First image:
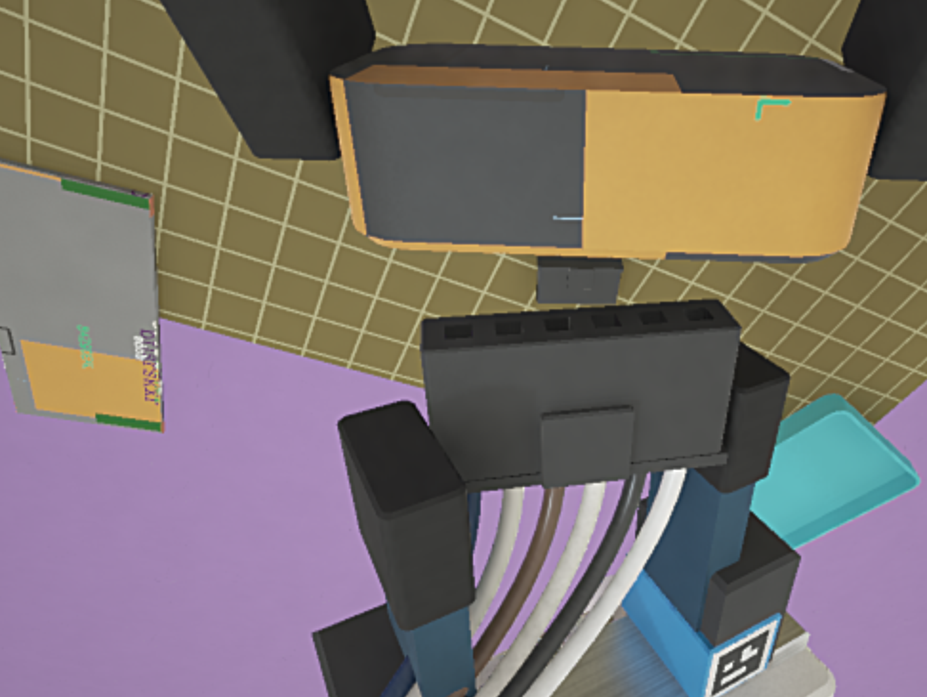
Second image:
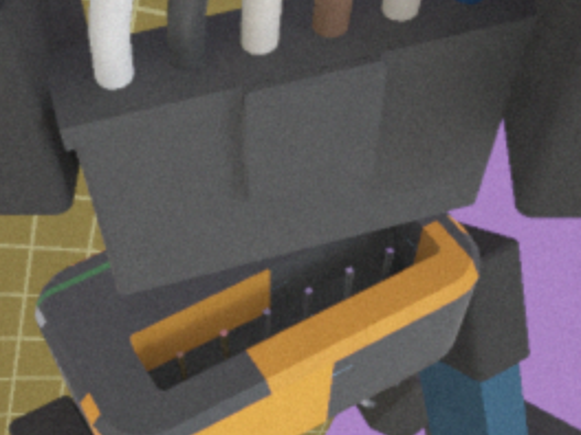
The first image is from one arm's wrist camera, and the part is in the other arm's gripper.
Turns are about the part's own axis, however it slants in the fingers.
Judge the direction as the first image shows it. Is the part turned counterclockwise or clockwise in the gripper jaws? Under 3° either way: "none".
clockwise

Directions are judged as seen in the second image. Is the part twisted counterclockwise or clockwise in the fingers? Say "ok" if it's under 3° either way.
counterclockwise

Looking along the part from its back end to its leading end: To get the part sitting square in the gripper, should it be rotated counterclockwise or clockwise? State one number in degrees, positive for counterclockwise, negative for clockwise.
-19
